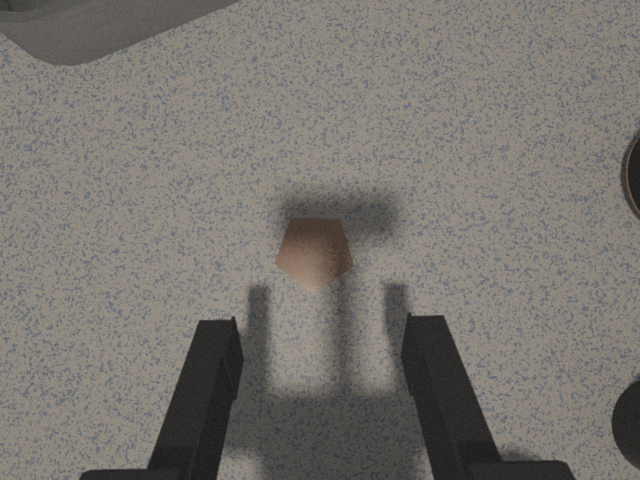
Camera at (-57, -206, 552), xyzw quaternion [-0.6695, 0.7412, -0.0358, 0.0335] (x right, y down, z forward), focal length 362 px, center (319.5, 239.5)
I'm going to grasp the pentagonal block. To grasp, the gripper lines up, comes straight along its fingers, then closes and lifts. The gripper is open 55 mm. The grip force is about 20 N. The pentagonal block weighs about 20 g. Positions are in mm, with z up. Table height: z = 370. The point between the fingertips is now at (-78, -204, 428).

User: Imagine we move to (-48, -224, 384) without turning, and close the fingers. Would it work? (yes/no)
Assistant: no

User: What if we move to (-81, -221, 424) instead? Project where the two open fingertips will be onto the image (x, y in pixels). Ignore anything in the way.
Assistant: (290, 340) and (448, 336)

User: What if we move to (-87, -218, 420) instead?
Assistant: (285, 356) and (440, 353)

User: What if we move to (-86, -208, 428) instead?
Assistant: (251, 363) and (416, 360)
